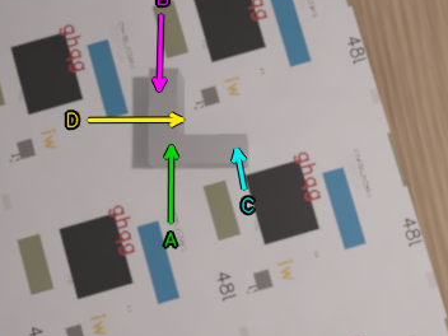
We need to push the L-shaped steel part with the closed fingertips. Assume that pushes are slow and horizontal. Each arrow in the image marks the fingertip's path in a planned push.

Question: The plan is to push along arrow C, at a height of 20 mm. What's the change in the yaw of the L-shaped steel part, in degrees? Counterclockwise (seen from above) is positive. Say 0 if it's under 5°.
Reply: 25
